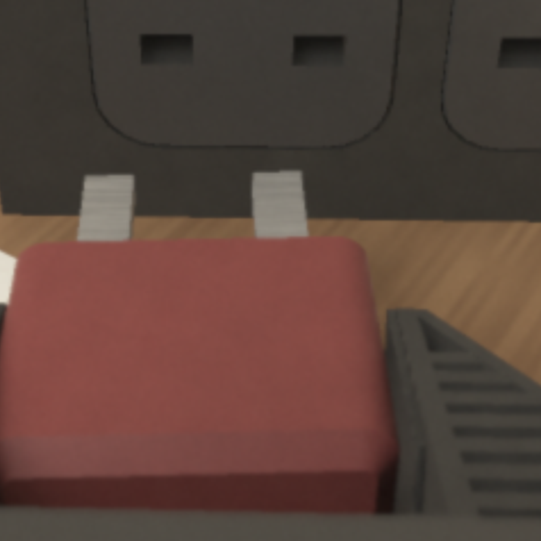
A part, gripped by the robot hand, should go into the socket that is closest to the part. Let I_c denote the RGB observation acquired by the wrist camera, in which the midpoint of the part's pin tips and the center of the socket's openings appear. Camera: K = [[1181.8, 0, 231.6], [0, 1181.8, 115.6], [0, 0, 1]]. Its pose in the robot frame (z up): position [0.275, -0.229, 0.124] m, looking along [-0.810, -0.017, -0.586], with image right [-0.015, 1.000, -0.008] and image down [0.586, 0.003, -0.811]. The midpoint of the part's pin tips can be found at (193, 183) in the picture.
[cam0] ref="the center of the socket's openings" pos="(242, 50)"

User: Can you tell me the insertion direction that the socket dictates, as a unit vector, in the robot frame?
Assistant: [-1.00, 0.01, 0.00]
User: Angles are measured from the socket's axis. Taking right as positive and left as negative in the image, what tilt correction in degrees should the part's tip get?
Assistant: 3°
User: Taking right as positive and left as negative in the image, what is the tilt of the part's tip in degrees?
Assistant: -3°
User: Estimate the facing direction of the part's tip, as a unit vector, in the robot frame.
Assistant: [-1.00, -0.04, -0.01]
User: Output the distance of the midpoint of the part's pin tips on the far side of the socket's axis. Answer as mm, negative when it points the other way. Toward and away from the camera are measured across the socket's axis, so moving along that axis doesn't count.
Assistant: +7.3
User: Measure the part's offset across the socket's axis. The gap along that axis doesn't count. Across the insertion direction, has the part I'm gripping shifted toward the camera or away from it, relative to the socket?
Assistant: It has shifted away from the camera.
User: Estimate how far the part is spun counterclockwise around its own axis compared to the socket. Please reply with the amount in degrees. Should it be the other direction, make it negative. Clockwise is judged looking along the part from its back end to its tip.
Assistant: 0
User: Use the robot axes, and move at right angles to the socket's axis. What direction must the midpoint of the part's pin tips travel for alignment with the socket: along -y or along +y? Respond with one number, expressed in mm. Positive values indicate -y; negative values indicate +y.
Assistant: -6.1
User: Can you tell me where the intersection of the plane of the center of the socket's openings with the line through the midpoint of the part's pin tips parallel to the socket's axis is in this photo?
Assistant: (201, 89)
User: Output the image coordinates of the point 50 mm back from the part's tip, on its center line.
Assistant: (191, 501)
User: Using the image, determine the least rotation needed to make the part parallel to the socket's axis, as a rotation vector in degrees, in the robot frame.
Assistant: [0, 0, -3]
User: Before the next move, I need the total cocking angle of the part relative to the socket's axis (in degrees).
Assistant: 3°
